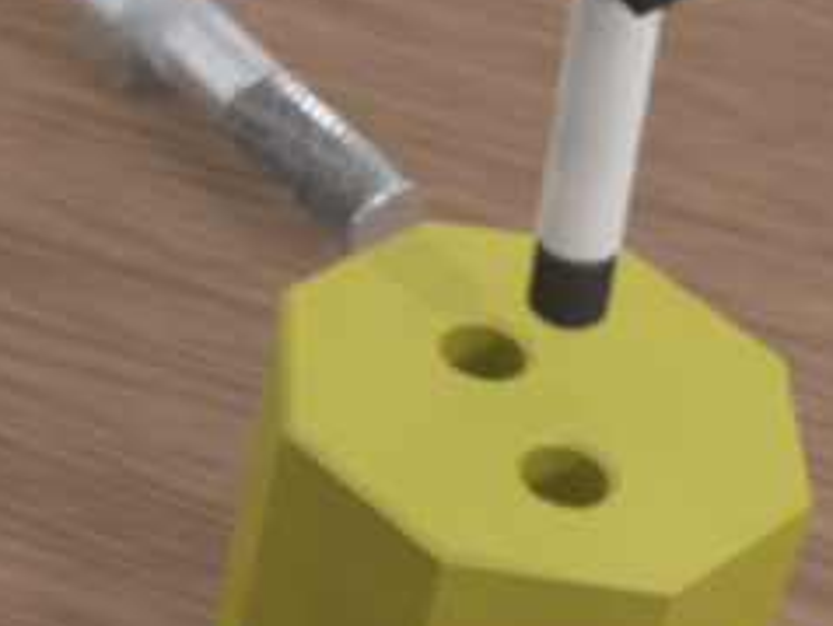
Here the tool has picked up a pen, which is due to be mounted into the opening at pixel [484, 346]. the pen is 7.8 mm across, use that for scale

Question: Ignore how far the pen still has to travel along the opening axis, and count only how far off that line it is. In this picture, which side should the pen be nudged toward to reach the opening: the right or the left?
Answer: It should be nudged toward the left.
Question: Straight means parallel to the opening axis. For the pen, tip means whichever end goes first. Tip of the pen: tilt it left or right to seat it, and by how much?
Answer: Left by 4.5°
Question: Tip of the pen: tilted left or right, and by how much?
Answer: Right by 4.5°
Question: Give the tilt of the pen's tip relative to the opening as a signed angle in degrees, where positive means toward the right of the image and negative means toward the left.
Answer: +4.5°
